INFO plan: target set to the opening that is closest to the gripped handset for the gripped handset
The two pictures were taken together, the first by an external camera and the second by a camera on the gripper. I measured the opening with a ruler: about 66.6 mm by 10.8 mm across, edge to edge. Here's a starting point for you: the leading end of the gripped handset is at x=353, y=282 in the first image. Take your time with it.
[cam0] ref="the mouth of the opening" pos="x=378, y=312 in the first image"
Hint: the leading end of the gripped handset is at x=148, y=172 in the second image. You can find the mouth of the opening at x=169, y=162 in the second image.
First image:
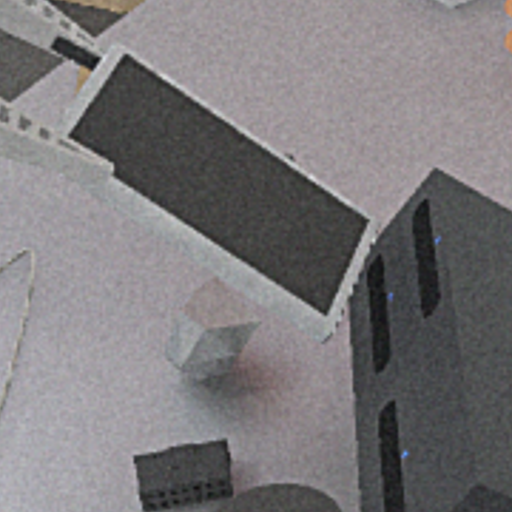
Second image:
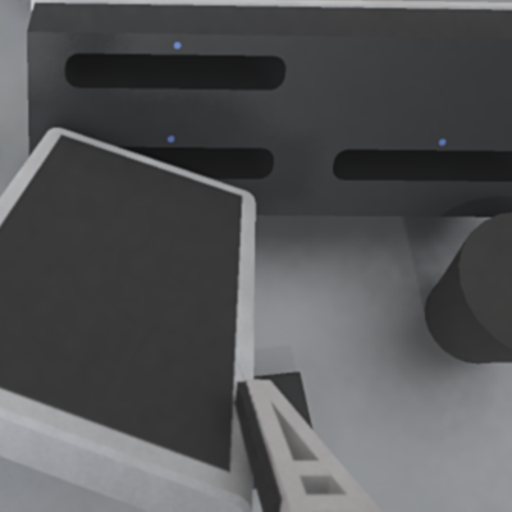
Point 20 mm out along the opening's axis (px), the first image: x=332, y=288
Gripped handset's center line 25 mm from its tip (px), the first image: x=296, y=244
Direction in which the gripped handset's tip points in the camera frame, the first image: [0.79, 0.54, 0.30]
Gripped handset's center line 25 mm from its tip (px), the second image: x=136, y=209
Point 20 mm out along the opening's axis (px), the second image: x=177, y=190
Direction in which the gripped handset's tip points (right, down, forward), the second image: [0.20, -0.40, 0.89]
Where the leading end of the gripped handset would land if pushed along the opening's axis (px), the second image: x=145, y=157
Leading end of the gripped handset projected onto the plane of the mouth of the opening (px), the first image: x=380, y=296

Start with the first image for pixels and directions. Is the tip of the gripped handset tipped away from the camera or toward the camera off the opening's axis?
Toward

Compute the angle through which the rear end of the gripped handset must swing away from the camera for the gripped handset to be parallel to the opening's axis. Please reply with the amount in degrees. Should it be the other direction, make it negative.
-11

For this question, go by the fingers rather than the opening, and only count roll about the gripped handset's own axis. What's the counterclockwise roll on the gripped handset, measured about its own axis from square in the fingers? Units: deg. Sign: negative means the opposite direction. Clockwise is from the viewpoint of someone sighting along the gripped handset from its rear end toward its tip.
-14

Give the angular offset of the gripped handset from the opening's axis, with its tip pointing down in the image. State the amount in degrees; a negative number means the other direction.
+6

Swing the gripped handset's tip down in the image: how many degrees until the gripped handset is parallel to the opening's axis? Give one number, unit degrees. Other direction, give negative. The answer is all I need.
-6

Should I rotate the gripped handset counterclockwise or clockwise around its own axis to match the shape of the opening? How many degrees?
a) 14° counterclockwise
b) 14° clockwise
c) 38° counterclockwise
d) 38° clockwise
a

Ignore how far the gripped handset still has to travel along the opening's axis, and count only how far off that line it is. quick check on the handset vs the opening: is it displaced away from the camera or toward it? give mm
away from the camera, 5.8 mm

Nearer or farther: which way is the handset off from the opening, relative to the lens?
Farther
